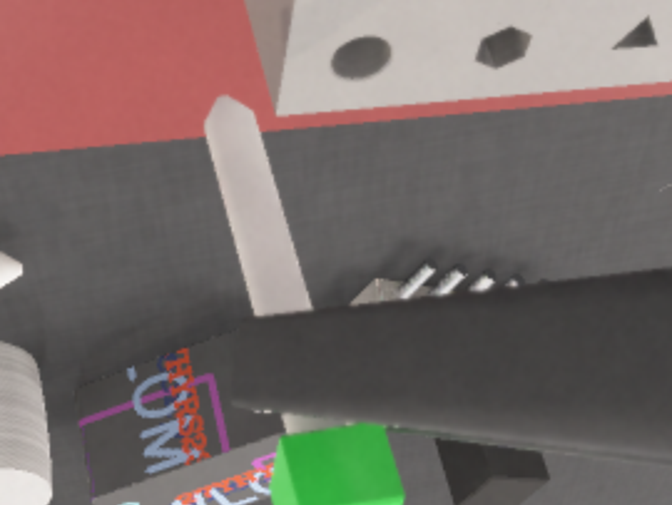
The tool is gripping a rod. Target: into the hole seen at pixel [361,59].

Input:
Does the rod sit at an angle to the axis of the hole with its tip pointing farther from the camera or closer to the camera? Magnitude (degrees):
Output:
farther, 1 degree
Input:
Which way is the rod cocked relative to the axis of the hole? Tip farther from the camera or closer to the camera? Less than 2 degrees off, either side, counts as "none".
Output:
none
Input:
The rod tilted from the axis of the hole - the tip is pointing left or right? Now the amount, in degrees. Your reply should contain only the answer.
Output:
left, 2 degrees
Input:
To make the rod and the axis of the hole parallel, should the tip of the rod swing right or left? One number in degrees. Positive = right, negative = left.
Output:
2
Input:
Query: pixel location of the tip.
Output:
[223, 100]
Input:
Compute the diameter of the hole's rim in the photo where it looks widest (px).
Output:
62 px
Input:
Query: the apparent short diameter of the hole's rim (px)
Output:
40 px
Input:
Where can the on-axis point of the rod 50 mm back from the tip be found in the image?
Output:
[319, 437]
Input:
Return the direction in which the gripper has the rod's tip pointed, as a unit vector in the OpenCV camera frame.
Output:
[-0.23, -0.82, 0.52]
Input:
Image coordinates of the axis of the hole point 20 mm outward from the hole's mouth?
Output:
[400, 181]
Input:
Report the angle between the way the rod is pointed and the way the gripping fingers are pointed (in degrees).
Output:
56 degrees
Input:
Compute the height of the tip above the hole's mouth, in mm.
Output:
2.1 mm
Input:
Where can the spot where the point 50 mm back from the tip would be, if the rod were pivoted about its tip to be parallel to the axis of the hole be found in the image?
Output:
[309, 445]
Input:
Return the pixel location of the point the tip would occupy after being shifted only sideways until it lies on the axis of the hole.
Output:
[365, 71]
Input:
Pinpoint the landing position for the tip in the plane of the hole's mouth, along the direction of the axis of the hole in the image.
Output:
[220, 87]
